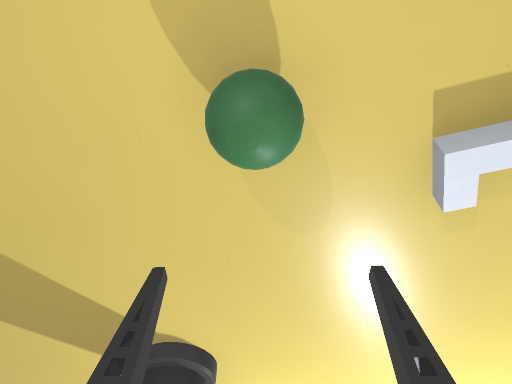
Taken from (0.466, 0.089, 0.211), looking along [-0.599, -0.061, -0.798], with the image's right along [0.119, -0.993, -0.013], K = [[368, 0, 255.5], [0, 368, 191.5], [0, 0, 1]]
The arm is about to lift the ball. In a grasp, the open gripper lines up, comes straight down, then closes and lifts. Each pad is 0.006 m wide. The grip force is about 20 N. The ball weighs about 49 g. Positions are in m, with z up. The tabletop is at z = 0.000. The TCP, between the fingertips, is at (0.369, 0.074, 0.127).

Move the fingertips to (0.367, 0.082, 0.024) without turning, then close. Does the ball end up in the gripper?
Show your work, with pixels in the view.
Open fingertips: (190, 134) and (313, 132)
Their height above the table: 0.024 m
Way in: clear.
The fingers overlap it by 0.028 m from their tips.
Width at the pads: 0.051 m
Once gripped, the pads press on it about 10° from head-on.
Weight: about 49 g
Center of mass: (254, 120), 0.009 m horizontally from the middle of where it's gripped
The pads can hold that.
Answer: Yes

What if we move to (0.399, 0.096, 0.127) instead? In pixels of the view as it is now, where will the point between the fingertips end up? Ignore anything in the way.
(208, 198)

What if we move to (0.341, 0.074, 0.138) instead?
(256, 347)
